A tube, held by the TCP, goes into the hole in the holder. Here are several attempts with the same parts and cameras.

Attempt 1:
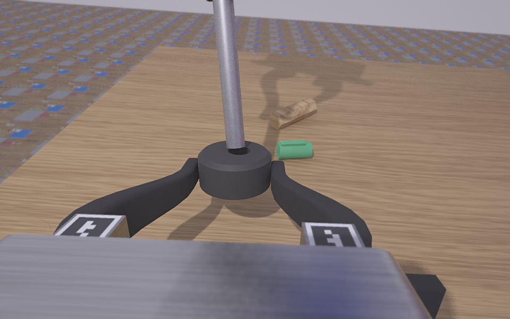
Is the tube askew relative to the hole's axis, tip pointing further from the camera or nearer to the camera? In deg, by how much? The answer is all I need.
nearer, 10°
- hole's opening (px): (239, 150)
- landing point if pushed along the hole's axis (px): (235, 149)

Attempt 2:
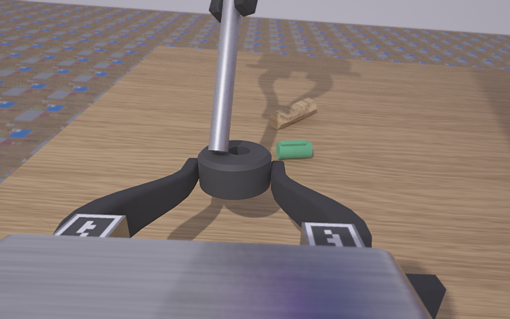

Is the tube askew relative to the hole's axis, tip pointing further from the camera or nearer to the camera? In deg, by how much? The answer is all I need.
nearer, 27°
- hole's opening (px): (239, 150)
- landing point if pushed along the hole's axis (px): (218, 155)
